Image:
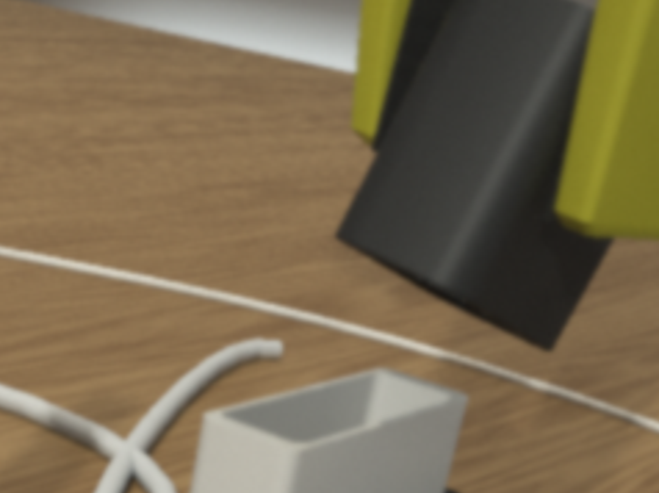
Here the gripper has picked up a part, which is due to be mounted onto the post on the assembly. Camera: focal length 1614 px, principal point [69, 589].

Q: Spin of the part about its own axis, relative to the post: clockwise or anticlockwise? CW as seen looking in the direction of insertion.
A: anticlockwise
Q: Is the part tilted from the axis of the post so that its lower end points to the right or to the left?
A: left
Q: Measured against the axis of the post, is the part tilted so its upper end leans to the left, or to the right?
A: right
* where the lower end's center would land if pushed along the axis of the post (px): [431, 374]
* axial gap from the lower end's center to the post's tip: 7.8 mm
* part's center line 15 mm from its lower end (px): [524, 159]
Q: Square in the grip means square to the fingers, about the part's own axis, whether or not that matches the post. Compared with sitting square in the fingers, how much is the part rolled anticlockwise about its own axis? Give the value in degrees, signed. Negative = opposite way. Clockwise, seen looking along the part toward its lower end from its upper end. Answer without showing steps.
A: 25
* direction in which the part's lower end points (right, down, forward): [-0.44, 0.87, 0.23]
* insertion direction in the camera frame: [-0.14, 0.90, 0.41]
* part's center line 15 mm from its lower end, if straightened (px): [485, 146]
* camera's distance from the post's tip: 15.2 cm
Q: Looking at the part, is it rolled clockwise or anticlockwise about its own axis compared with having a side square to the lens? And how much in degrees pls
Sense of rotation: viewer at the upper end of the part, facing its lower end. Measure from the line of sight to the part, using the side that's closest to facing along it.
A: 19 degrees clockwise
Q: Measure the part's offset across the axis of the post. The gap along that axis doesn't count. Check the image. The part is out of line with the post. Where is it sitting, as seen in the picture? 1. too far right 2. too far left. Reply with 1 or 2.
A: 1
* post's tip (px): [343, 405]
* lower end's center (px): [449, 299]
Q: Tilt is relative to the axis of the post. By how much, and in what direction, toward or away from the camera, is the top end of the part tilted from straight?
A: 13° away from the camera
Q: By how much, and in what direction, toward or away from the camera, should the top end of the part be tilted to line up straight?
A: 13° toward the camera
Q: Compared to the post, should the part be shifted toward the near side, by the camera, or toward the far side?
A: Toward the near side, 17.4 mm.
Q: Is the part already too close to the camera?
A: No
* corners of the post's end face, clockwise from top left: [196, 415], [384, 367], [473, 396], [293, 451]
